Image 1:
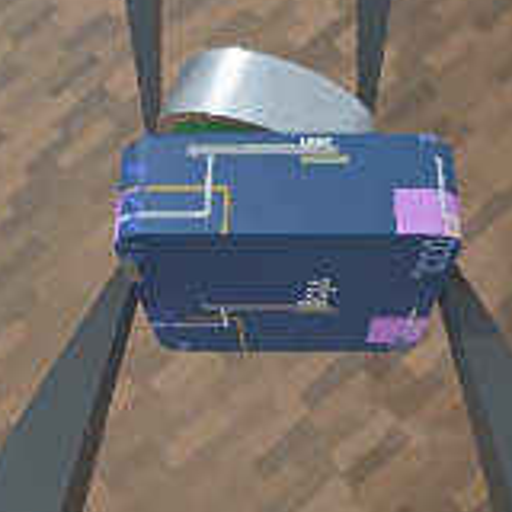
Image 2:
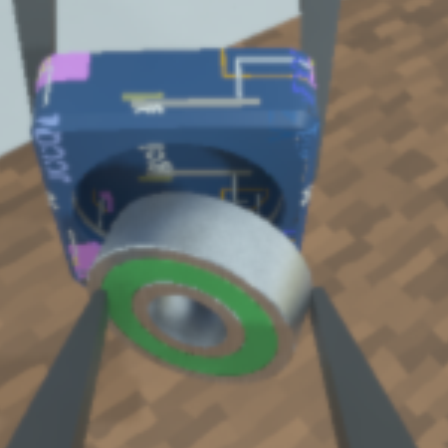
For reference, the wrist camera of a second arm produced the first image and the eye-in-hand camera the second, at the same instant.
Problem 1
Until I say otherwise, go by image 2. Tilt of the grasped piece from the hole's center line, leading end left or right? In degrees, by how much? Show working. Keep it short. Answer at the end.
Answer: Leading end at (210, 268)
10 mm back along its center line: (193, 307)
If it were straight, that would be at (210, 312)
The difference has a component of 17.0 px left
At about 5.12 px/mm, that's 17.0 / 5.12 = 3.3 mm
Its tail end leans asin(3.3 / 10) = 19° that way, so its leading end points right
Answer: 19° right
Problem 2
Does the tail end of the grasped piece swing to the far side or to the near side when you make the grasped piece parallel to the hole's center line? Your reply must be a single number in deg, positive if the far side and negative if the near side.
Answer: 7
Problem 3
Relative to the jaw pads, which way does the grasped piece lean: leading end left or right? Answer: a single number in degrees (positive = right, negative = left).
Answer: 19
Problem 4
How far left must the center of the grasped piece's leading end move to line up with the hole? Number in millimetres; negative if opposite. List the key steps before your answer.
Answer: Leading end at (210, 268), hole at (177, 213)
Gap along the axis ≈ 10.7 mm
Pushed straight in, it lands at (209, 225)
Its miss has a component of 32.1 px right
Scale that way ≈ 4.84 px/mm
Offset = 32.1 / 4.84 = 6.6 mm
Answer: 6.6
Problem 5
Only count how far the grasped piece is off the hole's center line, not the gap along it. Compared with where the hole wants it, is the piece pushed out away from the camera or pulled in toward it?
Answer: Pushed out
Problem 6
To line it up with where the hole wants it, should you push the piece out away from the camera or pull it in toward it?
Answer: Pull in
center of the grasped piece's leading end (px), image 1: (256, 167)
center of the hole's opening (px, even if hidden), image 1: (290, 206)
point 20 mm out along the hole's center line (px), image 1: (289, 114)
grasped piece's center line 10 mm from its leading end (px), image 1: (273, 123)
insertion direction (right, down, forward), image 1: [0.00, 0.92, -0.38]
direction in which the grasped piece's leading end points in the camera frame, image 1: [-0.33, 0.91, -0.25]
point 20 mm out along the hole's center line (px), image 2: (176, 299)
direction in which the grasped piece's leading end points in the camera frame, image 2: [0.34, -0.77, 0.54]
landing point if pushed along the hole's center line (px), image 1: (255, 217)
